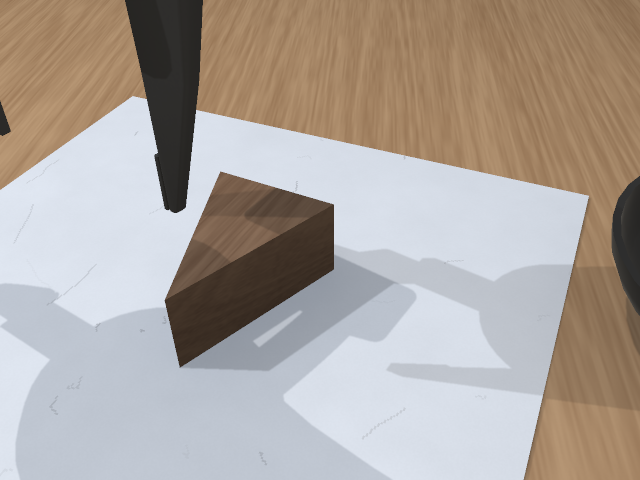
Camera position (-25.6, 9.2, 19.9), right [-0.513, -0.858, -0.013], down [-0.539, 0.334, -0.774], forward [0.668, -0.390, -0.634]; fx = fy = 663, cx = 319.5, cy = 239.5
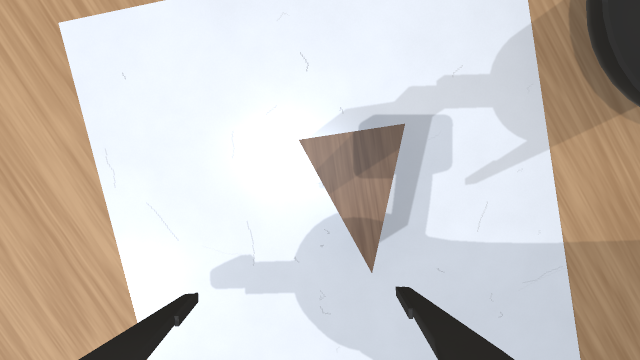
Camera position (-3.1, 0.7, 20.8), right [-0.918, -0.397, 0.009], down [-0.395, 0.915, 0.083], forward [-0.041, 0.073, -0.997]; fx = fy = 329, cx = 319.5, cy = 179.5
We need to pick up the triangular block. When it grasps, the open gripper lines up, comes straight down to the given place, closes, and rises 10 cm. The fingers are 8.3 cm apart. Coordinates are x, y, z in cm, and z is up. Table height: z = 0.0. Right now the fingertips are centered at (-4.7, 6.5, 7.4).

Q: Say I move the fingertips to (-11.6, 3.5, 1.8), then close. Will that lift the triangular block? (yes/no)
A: no
